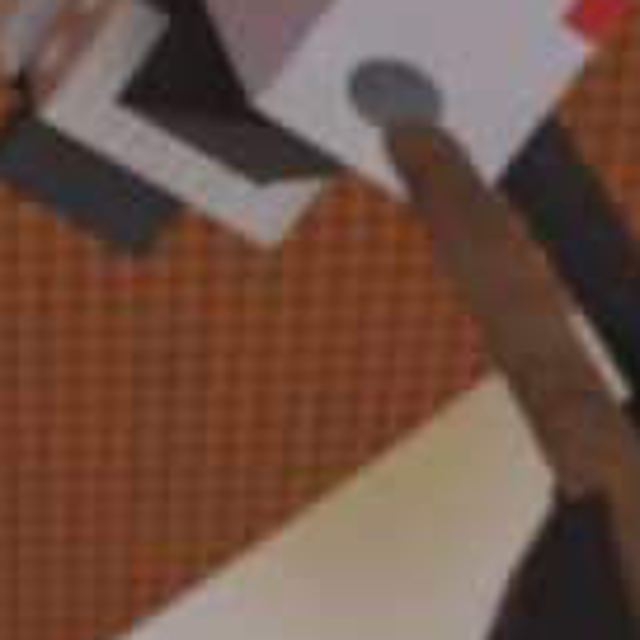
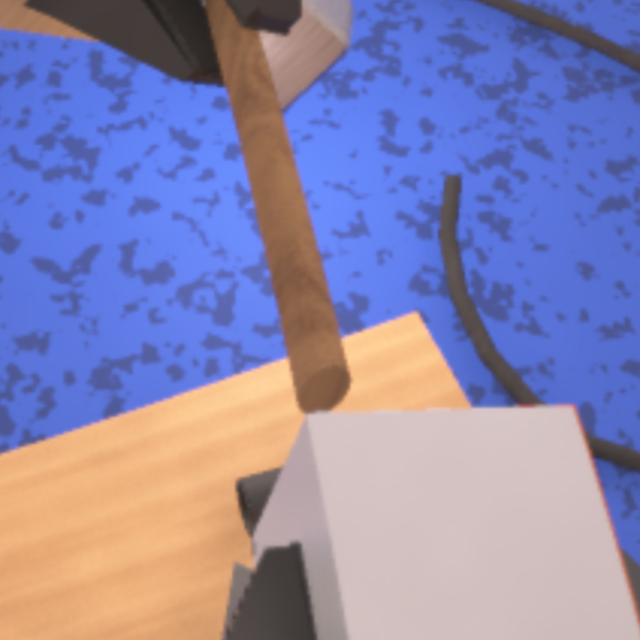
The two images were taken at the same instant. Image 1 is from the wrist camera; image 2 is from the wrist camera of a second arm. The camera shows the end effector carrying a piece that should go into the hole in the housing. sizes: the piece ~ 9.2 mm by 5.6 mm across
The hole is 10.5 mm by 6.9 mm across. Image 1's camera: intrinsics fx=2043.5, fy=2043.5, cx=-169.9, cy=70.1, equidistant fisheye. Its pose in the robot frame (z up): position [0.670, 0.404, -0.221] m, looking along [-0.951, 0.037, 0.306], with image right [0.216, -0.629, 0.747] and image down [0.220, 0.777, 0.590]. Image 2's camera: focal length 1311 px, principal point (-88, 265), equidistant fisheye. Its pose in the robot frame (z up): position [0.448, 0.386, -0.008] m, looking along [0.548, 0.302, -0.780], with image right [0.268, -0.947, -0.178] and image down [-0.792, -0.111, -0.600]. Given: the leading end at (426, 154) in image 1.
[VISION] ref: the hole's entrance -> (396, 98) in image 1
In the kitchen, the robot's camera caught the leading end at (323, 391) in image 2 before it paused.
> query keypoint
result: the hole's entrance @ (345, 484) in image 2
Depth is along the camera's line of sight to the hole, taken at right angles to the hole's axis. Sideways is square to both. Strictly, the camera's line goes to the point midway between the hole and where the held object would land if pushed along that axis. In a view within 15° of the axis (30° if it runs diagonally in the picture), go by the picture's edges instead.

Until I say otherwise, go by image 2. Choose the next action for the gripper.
It's lined up and straight, so slide it straight in.
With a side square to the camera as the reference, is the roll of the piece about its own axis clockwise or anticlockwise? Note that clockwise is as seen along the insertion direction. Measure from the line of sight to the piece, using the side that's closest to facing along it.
anticlockwise
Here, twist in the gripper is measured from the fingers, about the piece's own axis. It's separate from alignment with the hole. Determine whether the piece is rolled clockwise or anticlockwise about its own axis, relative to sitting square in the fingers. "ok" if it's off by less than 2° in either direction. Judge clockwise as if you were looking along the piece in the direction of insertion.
clockwise
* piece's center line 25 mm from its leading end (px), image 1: (510, 300)
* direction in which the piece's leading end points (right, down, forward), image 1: [0.00, -0.40, 0.92]
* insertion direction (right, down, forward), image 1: [0.00, -0.40, 0.92]
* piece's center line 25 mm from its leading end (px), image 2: (282, 215)
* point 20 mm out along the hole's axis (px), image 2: (311, 326)
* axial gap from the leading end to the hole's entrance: 12 mm
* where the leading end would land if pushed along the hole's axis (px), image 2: (344, 485)
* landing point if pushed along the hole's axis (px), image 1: (393, 97)
